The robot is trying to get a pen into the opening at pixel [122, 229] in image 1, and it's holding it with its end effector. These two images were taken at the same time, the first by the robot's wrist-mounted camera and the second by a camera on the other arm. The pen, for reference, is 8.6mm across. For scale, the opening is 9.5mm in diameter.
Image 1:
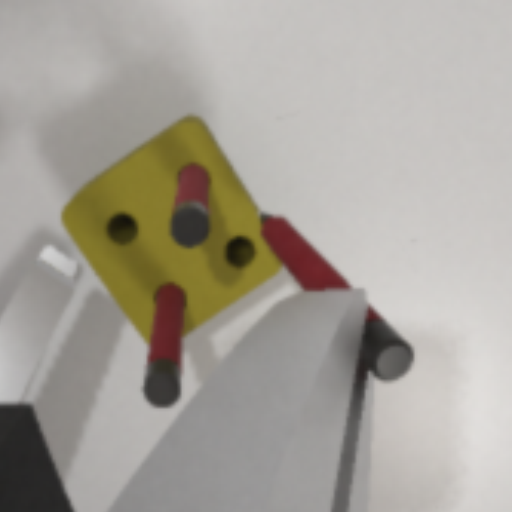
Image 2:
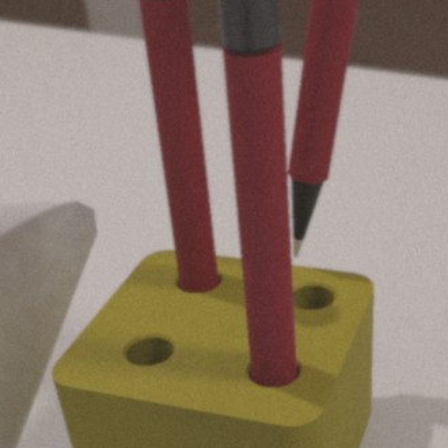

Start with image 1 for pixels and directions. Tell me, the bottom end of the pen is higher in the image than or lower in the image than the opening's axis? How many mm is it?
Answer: higher, 1.2 mm
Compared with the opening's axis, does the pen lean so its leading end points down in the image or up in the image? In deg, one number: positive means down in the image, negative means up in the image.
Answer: -5
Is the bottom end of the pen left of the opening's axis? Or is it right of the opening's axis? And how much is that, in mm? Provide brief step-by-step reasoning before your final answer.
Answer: Leading end at [260, 212], opening at [122, 229]
Gap along the axis ≈ 1.5 mm
Pushed straight in, it lands at [259, 211]
Its miss has a component of 138.9 px right
Scale that way ≈ 3.31 px/mm
Offset = 138.9 / 3.31 = 42.0 mm
So: right, 42.0 mm
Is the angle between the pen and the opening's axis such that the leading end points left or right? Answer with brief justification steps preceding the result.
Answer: Leading end at [260, 212]
50 mm back along its center line: [306, 265]
If it were straight, that would be at [275, 250]
The difference has a component of 30.3 px right
At about 4.16 px/mm, that's 30.3 / 4.16 = 7.3 mm
Its tail end leans asin(7.3 / 50) = 8° that way, so its leading end points left
So: left
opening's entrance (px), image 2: [149, 349]
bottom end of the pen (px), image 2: [295, 257]
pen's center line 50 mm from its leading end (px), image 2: [330, 25]
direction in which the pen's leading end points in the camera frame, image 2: [-0.12, 0.81, 0.58]
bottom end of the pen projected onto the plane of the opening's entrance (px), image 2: [295, 263]
